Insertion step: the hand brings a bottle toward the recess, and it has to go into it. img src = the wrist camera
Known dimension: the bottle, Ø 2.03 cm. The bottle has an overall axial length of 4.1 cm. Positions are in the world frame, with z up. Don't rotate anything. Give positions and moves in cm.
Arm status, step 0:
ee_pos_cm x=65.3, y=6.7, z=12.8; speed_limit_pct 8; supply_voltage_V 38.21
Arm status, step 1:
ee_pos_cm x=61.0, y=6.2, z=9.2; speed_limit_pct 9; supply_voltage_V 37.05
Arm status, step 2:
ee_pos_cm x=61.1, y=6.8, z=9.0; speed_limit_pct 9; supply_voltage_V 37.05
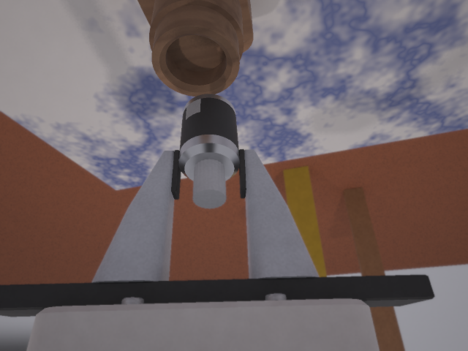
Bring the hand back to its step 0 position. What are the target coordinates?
x=65.3, y=6.7, z=12.8
